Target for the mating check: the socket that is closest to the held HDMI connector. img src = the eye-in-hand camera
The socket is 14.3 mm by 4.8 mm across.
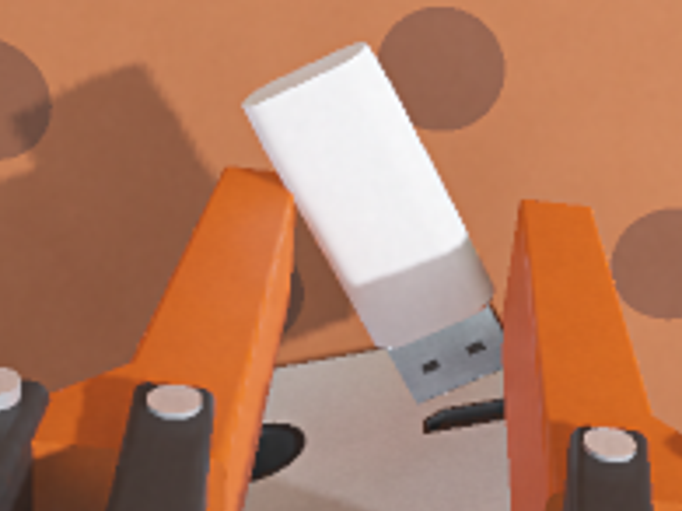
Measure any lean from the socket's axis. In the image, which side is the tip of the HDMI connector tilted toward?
Right

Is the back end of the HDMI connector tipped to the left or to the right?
left

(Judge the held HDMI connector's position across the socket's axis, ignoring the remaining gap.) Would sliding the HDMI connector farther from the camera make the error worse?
No

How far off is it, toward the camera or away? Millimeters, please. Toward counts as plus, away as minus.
+4.4 mm

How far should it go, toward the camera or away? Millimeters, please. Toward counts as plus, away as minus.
-4.4 mm
